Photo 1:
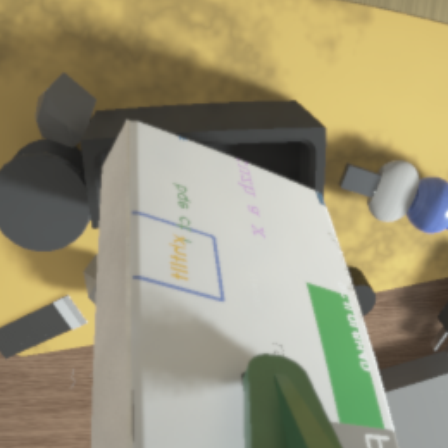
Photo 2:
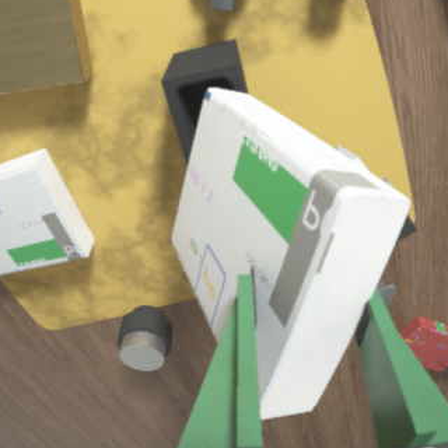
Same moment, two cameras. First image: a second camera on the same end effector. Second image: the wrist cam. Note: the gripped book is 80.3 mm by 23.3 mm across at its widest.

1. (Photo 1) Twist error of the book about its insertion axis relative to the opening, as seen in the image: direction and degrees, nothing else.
clockwise 29°
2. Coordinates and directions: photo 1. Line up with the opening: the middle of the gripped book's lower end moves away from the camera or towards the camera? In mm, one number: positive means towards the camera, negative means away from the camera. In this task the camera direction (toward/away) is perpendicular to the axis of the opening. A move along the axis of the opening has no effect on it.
-4
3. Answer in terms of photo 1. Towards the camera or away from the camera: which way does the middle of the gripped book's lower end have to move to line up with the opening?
Away
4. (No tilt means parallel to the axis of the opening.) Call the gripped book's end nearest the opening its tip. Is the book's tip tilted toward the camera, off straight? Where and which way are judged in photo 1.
Yes.
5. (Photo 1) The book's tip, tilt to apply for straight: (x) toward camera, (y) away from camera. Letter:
y
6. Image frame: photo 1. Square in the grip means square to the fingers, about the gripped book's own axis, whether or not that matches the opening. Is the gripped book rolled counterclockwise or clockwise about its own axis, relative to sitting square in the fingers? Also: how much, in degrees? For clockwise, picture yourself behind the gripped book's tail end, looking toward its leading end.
14° clockwise
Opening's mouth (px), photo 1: (206, 178)
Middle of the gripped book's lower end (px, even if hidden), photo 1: (219, 181)
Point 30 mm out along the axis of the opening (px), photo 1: (213, 207)
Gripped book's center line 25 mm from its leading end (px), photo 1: (228, 231)
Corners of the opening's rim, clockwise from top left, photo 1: (97, 153), (311, 142), (309, 203), (104, 214)
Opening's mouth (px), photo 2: (221, 158)
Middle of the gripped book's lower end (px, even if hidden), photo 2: (210, 172)
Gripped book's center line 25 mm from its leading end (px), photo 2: (227, 194)
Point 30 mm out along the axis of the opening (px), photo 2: (220, 189)
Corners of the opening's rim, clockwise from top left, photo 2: (175, 89), (227, 78), (261, 217), (216, 226)
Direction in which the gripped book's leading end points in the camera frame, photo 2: [-0.33, -0.38, 0.86]
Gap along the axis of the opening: 18 mm
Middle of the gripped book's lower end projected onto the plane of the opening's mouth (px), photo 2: (211, 154)
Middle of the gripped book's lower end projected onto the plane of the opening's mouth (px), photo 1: (214, 165)
